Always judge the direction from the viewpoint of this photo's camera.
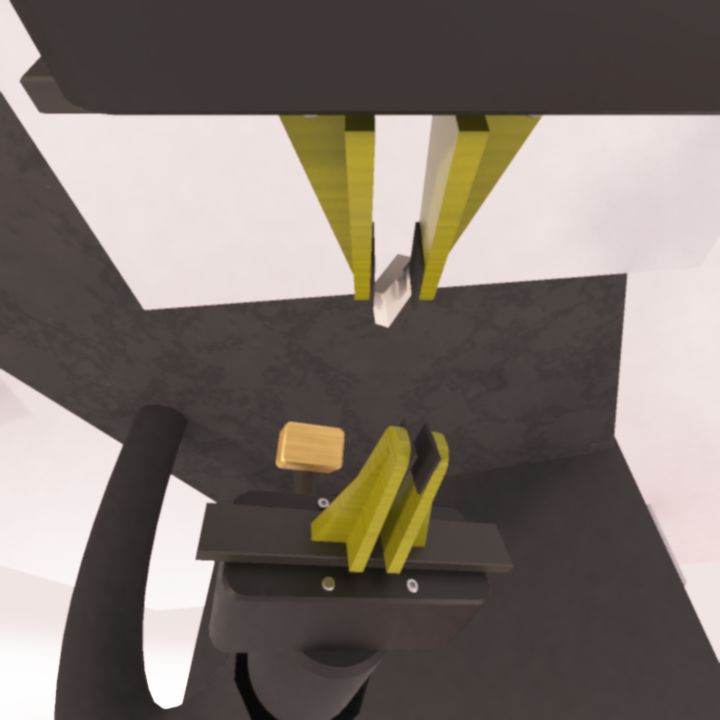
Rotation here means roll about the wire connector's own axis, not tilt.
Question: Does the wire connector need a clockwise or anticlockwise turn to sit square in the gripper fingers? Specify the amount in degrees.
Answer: 30° anticlockwise
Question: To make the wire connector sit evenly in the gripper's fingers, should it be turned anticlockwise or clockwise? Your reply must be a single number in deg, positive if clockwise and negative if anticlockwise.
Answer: -30
